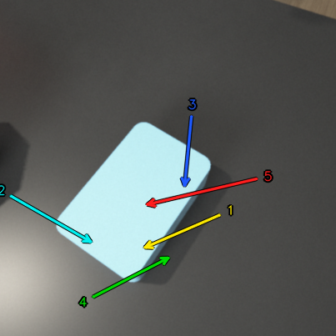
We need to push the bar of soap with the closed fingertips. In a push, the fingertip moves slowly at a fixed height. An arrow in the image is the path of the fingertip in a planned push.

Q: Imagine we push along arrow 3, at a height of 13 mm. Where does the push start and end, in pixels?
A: From [191, 116] to [184, 185]

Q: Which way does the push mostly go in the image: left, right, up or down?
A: down

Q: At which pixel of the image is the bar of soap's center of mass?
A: [138, 199]

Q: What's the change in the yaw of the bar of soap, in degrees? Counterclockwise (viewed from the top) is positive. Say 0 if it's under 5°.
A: -17
